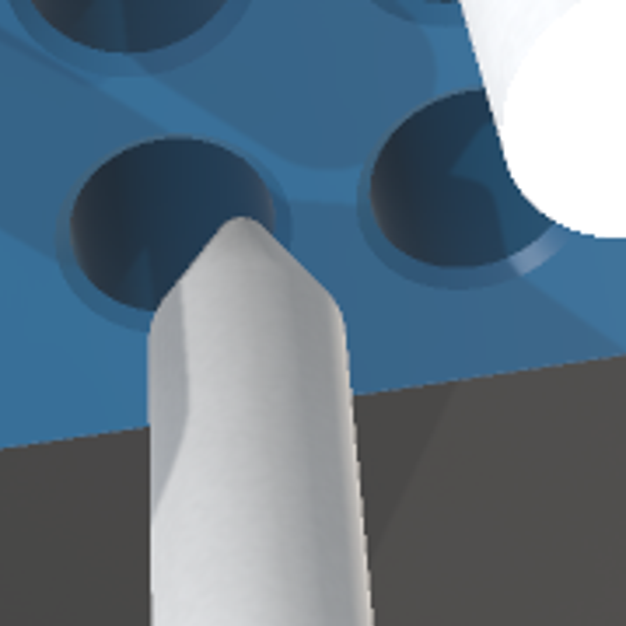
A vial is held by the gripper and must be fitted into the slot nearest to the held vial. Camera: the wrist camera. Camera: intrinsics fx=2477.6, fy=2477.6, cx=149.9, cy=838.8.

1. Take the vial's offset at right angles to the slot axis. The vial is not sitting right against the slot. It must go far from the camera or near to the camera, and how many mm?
Far from the camera, by 3.8 mm.

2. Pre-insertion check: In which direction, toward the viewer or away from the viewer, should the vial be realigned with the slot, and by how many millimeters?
Away from the viewer, 3.8 mm

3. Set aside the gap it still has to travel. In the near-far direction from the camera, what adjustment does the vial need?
Move it farther from the camera.

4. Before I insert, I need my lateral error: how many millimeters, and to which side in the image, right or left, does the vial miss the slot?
4.8 mm, right

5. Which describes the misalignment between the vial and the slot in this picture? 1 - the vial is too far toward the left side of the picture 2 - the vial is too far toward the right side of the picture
2

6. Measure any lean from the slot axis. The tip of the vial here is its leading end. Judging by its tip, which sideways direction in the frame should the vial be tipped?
Left
